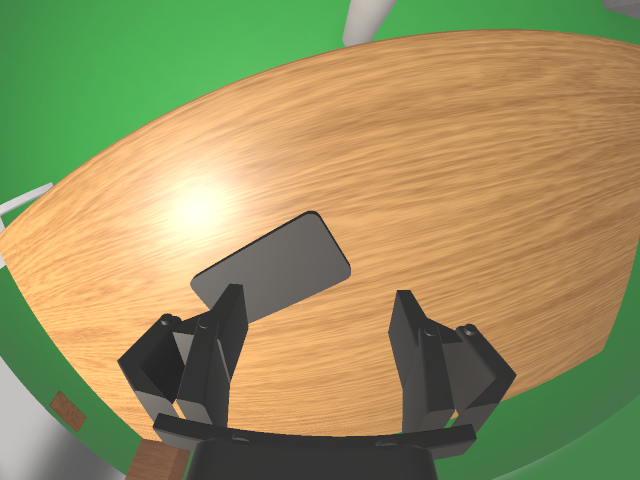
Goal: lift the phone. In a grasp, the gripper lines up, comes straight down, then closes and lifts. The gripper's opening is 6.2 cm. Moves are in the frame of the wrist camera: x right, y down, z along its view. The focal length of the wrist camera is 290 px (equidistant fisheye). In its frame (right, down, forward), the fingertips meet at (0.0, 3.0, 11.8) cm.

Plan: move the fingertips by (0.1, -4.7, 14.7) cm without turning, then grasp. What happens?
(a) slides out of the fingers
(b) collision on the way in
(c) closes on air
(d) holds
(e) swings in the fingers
b
